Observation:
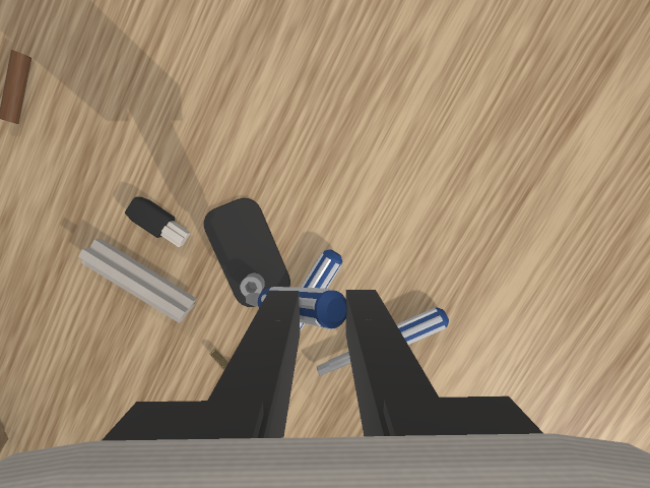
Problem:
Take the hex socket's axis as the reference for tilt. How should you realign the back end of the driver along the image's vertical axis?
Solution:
Tilt it down
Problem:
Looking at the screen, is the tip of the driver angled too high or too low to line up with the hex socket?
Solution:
Too low
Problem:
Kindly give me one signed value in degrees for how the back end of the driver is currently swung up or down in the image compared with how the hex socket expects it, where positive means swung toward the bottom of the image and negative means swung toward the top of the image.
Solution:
-13°
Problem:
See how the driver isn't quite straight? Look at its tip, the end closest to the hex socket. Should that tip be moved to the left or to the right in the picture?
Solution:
Right
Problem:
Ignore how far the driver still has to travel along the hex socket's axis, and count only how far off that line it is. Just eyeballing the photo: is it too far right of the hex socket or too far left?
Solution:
It's too far right.
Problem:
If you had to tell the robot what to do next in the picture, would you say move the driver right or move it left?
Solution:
I'd say move it left.
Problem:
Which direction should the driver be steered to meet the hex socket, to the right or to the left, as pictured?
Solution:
It should be steered to the left.
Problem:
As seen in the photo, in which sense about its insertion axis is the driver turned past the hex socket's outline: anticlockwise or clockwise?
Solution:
clockwise
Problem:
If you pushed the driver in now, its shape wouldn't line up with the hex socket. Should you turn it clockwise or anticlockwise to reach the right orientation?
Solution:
Turn it anticlockwise.
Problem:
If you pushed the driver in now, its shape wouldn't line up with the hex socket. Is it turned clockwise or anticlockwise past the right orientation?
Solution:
It's turned clockwise past it.
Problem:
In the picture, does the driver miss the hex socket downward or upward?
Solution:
It misses downward in the picture.
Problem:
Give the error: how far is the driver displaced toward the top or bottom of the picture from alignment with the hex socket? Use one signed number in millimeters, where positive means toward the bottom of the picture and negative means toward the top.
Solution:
+4.9 mm
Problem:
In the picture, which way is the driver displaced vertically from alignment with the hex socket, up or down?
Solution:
Down
